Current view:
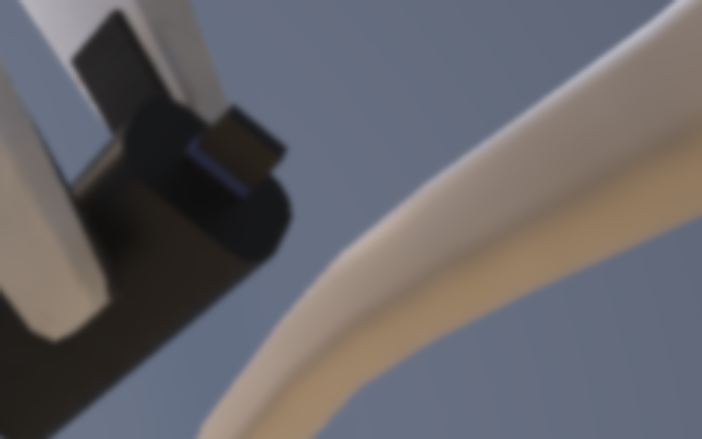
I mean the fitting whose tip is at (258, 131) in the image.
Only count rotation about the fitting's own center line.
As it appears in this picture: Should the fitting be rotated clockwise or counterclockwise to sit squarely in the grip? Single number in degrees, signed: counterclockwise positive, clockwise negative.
-30

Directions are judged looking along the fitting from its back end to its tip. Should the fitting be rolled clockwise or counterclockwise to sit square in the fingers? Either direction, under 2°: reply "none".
Counterclockwise

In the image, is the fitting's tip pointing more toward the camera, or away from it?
Toward
